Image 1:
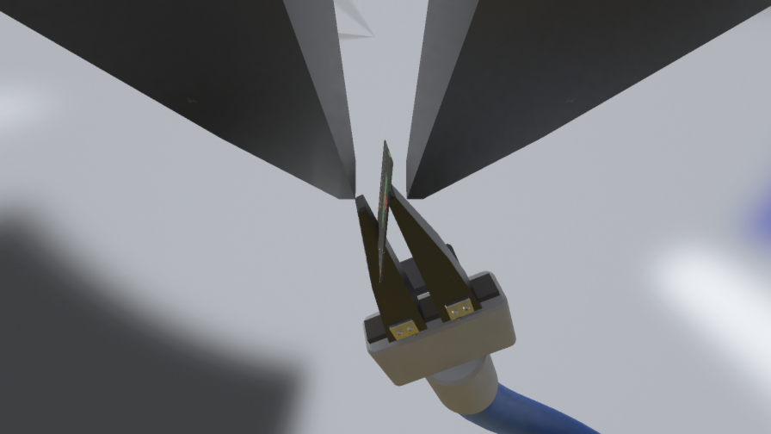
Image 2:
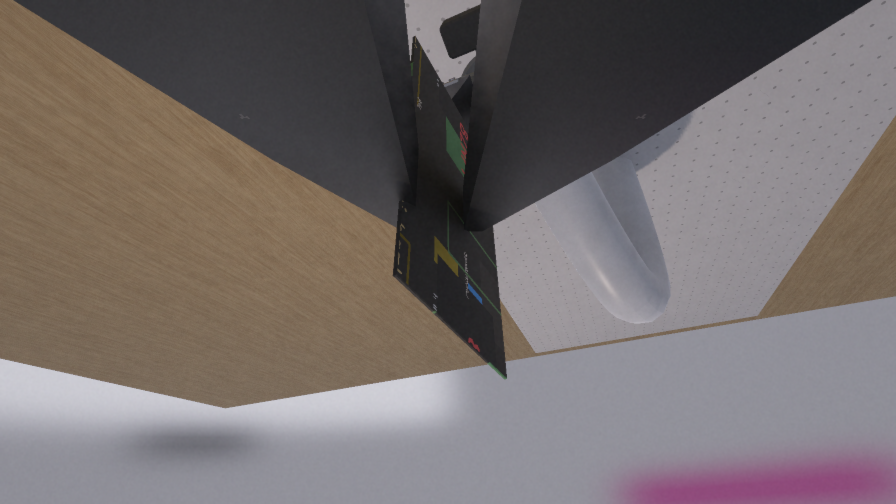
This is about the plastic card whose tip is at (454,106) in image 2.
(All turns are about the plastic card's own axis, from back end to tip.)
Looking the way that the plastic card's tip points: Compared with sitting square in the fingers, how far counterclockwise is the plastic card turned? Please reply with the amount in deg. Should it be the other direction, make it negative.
28

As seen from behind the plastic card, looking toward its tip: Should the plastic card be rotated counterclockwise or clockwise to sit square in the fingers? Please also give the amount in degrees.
clockwise, 28 degrees

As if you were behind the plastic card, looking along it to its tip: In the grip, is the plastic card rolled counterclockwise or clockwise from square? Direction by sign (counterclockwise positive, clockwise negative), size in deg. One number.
28
